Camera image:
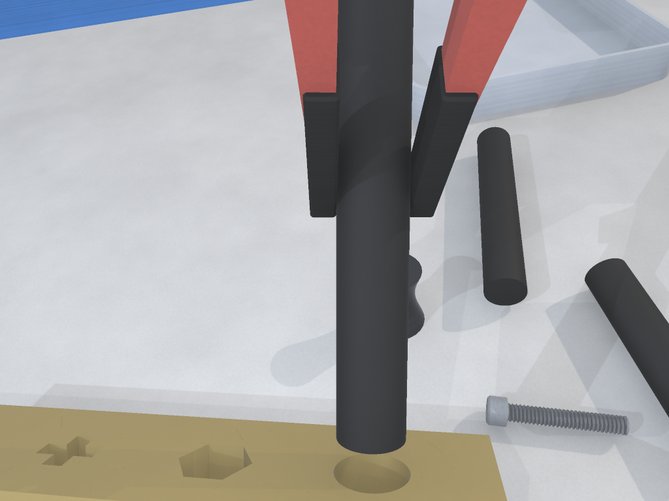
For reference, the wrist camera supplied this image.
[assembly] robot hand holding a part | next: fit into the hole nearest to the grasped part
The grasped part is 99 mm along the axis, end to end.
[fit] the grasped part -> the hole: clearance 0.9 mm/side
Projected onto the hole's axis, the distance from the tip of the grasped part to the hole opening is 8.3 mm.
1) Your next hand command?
It's lined up and straight, so slide it straight in.
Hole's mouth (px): [371, 472]
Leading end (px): [371, 437]
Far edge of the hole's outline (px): [372, 453]
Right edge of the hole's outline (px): [410, 473]
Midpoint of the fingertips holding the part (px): [371, 196]
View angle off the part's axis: 64°
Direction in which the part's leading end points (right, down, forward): [0.00, 0.99, 0.14]
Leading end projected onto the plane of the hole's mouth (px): [370, 471]
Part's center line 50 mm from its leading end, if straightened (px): [372, 218]
